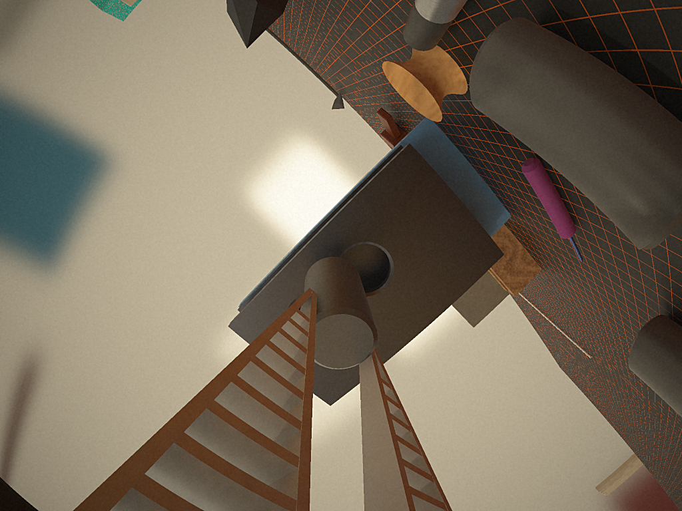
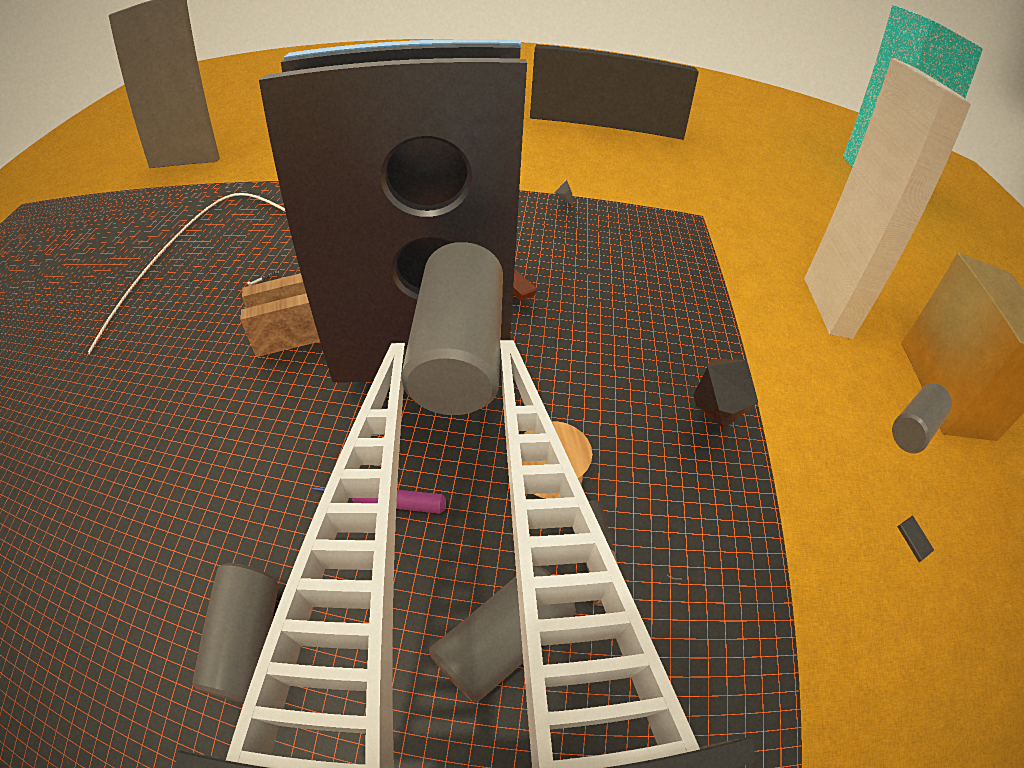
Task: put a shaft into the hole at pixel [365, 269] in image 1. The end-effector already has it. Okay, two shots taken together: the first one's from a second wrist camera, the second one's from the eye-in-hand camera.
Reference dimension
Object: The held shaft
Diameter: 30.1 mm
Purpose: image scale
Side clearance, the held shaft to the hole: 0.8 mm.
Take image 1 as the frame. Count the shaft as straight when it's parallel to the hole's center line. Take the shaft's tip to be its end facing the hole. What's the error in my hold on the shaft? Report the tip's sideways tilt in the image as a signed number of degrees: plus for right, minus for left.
-2°

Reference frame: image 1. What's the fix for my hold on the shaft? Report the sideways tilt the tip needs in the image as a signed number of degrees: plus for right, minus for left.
2°

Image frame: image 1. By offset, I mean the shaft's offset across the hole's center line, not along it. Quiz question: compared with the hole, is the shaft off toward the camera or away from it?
Toward it

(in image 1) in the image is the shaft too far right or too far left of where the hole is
too far left

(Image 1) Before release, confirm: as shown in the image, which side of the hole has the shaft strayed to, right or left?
Left

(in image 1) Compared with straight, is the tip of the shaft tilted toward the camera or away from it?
The tip is tilted 4° toward the camera.
